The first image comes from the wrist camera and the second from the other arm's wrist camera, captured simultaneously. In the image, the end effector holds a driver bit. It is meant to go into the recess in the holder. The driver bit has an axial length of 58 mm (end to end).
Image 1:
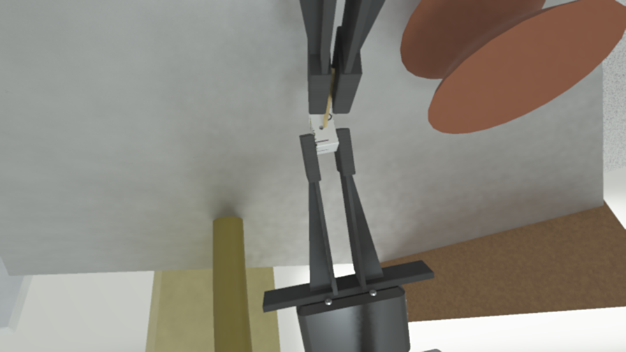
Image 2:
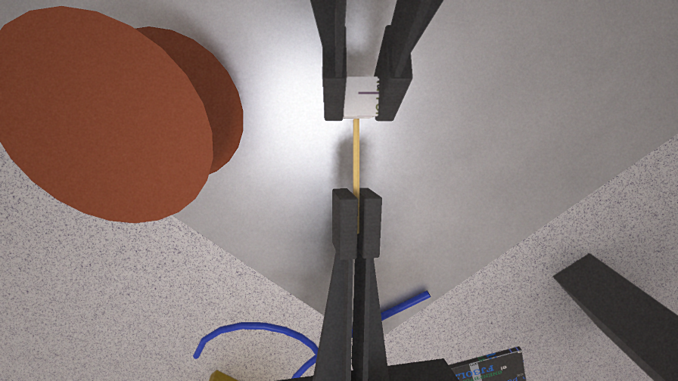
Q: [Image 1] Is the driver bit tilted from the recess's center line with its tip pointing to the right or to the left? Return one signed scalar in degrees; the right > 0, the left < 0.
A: +1
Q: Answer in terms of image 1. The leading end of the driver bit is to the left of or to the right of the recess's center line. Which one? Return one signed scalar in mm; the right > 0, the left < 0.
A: +2.1
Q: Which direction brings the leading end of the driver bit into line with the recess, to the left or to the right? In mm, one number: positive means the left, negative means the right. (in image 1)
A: +2.1
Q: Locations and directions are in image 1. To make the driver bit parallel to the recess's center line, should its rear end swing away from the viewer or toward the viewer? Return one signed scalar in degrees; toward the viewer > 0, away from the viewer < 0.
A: -1
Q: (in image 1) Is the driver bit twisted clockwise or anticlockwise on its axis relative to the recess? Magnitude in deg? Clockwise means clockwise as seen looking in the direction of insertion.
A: Hard to tell from this view: somewhere between 36° clockwise and 16° anticlockwise. A closer look or another angle would help.
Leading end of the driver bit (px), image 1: (324, 125)
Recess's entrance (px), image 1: (321, 127)
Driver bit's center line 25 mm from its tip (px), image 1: (327, 107)
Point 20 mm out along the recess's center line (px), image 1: (323, 112)
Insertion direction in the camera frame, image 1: [0.01, 0.24, 0.97]
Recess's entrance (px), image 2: (361, 117)
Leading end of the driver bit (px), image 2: (356, 118)
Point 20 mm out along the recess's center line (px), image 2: (360, 159)
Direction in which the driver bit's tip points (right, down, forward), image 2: [-0.02, -0.98, -0.19]
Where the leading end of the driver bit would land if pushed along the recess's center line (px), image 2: (356, 117)
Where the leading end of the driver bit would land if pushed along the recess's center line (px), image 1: (324, 126)
